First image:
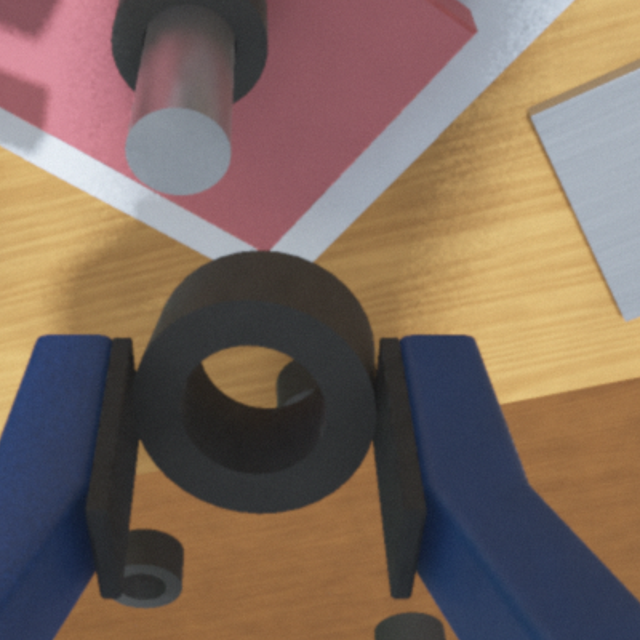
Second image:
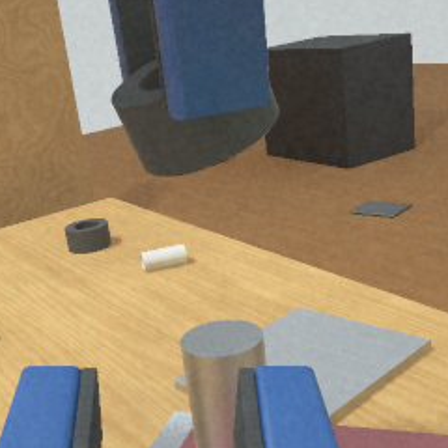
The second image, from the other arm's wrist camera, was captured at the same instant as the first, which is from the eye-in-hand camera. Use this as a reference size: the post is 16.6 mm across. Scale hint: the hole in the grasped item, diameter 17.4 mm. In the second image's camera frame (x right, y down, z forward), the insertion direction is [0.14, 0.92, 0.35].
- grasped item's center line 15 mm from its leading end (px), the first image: (252, 411)
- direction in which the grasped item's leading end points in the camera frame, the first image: [0.10, -0.36, 0.93]
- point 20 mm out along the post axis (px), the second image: (208, 242)
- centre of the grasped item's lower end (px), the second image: (210, 137)
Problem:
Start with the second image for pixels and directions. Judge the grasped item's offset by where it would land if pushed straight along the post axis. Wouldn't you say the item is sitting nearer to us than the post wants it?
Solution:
No
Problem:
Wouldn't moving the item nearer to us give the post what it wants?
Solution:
Yes
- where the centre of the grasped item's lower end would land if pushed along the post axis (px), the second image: (231, 306)
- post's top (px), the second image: (221, 337)
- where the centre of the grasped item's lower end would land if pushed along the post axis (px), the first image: (263, 185)
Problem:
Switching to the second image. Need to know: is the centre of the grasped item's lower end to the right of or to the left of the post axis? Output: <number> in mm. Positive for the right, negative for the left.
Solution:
2.8
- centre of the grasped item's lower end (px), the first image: (264, 350)
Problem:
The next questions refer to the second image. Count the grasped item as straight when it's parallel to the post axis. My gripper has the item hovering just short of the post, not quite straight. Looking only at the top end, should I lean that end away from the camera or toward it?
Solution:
Away from the camera.
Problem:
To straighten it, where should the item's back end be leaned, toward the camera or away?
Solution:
It should be leaned away from the camera.
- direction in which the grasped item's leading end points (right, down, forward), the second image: [0.40, 0.78, 0.48]
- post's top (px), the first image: (178, 152)
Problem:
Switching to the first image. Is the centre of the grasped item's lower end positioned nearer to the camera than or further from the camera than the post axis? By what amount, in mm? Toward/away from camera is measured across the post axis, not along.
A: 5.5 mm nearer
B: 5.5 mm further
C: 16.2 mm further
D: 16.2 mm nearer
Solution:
B
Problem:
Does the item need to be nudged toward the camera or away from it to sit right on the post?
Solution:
Toward it
